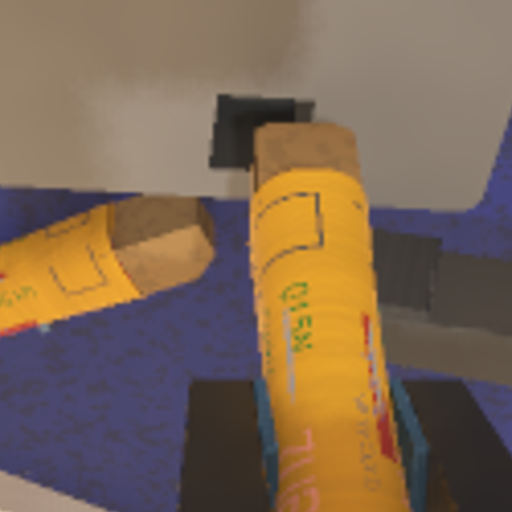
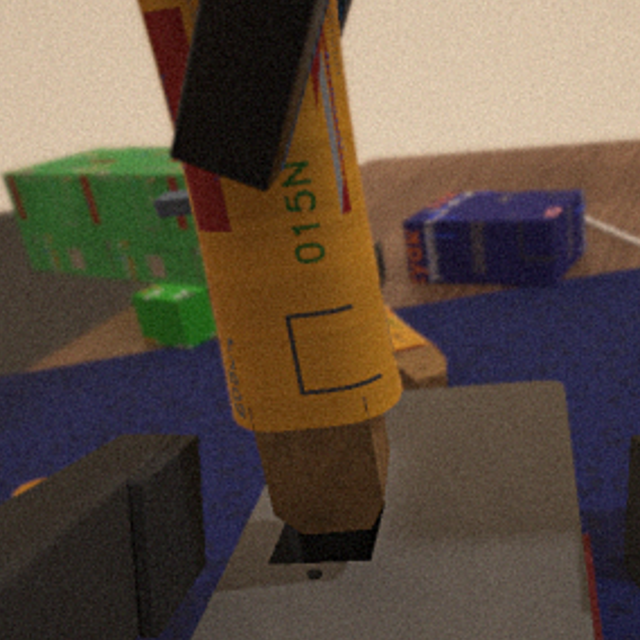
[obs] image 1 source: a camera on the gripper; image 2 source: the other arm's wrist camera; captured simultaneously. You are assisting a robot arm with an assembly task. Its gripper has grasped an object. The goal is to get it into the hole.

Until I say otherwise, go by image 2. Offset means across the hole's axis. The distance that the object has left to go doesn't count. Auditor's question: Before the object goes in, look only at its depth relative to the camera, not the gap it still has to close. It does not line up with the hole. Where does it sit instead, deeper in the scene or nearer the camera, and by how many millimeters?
Nearer the camera, 6 mm
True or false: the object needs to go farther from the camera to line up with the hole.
True
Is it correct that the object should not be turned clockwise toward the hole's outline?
No
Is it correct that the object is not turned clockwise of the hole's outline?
Yes
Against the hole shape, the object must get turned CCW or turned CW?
CW
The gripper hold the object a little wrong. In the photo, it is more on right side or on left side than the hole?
Right side
